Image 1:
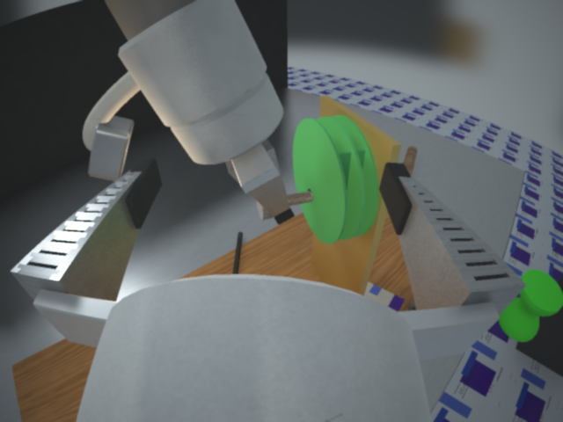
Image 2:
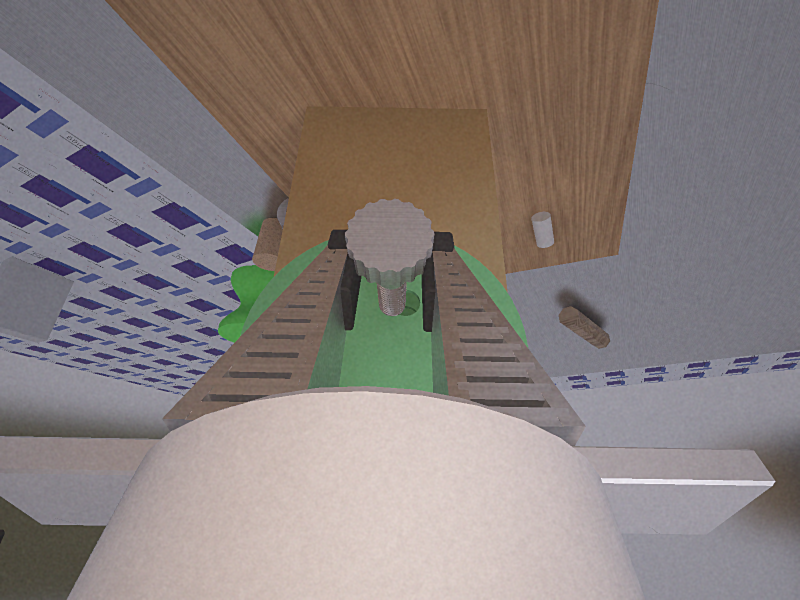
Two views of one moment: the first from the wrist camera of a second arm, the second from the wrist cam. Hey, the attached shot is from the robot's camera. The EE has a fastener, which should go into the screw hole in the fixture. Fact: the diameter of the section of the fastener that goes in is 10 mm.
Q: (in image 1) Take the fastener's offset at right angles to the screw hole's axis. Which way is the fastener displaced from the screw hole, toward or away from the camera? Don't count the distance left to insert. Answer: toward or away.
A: toward
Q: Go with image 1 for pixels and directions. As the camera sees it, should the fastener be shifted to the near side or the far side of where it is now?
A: the far side
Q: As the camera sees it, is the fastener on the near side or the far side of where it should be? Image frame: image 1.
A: the near side
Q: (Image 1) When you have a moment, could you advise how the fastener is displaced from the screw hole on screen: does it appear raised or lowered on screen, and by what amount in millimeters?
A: Lowered, 1.6 mm
